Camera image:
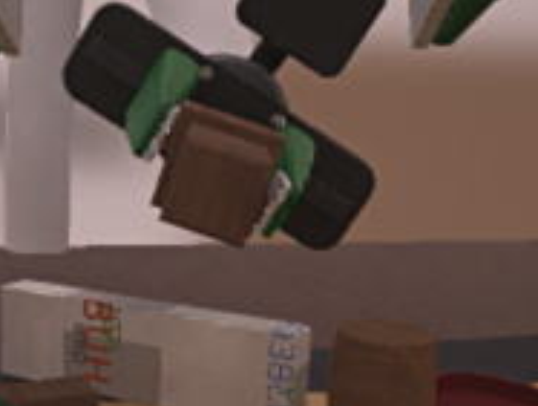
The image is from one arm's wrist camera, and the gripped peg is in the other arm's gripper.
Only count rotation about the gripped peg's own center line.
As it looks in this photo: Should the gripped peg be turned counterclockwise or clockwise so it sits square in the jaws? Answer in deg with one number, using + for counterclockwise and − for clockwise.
-14
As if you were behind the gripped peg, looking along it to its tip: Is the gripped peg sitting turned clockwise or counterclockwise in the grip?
clockwise
